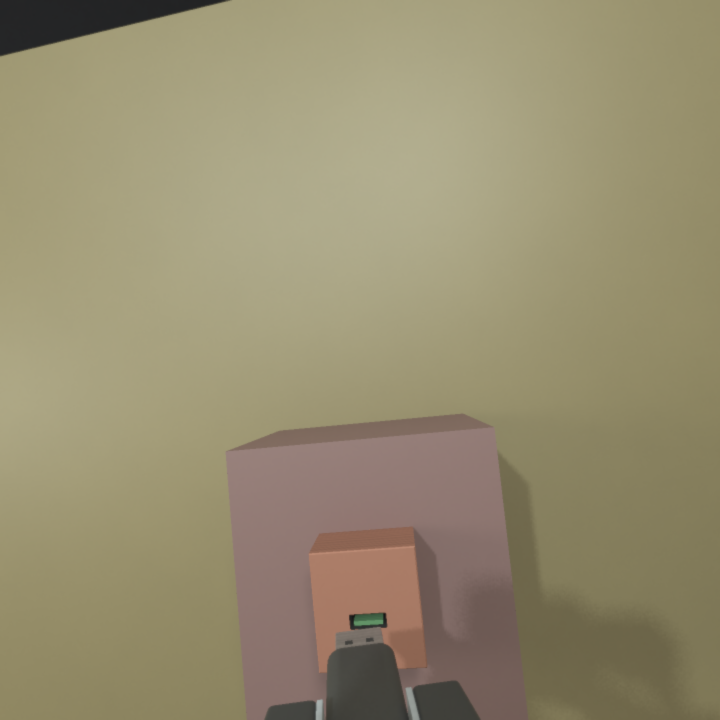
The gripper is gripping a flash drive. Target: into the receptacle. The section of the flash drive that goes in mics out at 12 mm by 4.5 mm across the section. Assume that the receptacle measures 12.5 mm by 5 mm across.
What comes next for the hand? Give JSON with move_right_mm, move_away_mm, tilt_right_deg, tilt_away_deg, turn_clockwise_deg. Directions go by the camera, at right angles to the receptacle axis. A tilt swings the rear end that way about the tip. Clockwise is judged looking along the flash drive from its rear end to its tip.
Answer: {"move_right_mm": 1.9, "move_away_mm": 11.3, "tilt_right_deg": -8, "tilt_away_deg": 1, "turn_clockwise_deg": 0}

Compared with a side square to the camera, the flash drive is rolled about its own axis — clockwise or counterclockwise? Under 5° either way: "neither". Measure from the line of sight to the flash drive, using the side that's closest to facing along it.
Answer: neither
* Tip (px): (359, 637)
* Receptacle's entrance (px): (368, 621)
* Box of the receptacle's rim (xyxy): [348, 612, 387, 630]
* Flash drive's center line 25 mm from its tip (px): (365, 703)
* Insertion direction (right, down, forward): [0.08, 0.05, 1.00]
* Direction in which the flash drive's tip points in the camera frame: [-0.05, 0.05, 1.00]
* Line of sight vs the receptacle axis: 27°

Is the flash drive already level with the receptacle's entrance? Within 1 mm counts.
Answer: No
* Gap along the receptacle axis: 32 mm
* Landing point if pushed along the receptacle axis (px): (367, 585)
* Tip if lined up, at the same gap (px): (360, 683)
